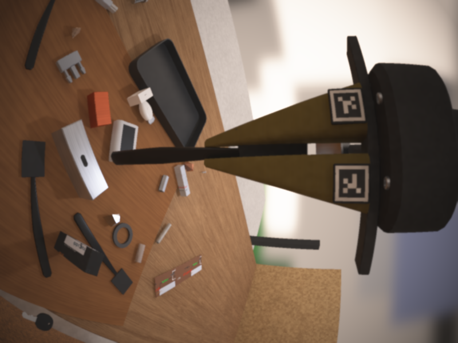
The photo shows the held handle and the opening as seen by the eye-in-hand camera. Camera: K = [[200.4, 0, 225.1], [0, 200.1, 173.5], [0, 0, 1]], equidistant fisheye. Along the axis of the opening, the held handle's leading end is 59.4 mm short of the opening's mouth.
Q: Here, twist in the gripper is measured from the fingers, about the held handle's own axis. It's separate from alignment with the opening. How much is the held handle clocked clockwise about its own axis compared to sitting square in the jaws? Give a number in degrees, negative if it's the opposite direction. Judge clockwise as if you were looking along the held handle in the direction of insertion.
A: -31
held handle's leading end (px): [112, 158]
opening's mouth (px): [84, 160]
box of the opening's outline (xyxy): [80, 154, 87, 166]
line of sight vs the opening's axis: 28 degrees
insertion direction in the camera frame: [-0.93, -0.01, 0.37]
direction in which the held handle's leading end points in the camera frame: [-0.93, -0.01, 0.37]
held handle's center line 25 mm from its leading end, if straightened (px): [129, 157]
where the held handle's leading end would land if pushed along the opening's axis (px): [83, 161]
